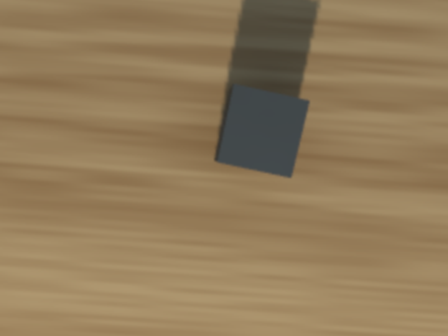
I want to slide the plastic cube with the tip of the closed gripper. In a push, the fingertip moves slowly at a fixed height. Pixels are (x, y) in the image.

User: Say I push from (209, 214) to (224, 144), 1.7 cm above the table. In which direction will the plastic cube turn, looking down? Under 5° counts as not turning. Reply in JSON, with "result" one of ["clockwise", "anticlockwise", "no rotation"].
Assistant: {"result": "clockwise"}
